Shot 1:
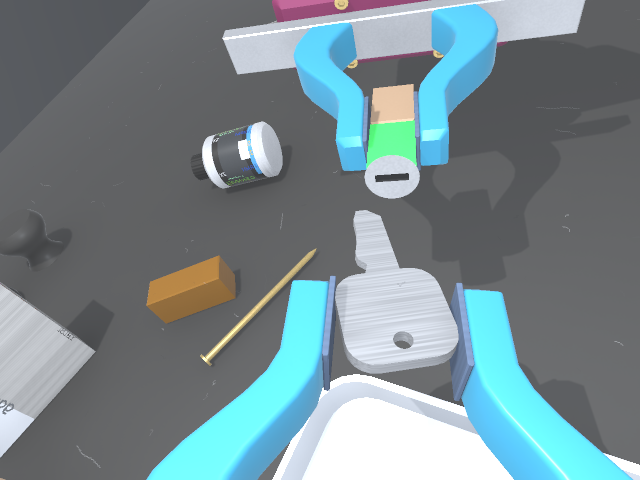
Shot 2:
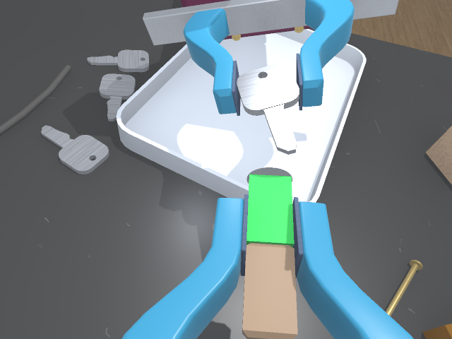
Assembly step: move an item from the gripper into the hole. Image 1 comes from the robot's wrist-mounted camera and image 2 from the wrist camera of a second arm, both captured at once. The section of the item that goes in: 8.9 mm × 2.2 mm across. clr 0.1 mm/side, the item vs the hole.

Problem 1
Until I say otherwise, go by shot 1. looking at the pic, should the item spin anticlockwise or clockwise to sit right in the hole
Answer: anticlockwise

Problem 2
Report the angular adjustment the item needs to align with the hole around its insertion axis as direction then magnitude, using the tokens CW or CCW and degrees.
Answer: CCW 9

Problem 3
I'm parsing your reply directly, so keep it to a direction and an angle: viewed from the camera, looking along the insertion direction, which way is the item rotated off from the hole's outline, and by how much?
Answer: clockwise 9°

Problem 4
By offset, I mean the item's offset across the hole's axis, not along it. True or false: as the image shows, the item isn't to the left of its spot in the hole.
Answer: False

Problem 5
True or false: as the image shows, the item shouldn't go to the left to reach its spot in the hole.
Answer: True

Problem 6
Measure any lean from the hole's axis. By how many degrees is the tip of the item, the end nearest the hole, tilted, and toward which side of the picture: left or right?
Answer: 15° to the left

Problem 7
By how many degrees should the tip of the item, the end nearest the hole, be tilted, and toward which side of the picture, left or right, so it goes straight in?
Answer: 15° to the right

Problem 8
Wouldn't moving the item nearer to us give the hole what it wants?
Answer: Yes

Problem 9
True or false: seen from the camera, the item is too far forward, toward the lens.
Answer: False

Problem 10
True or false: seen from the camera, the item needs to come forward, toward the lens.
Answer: True
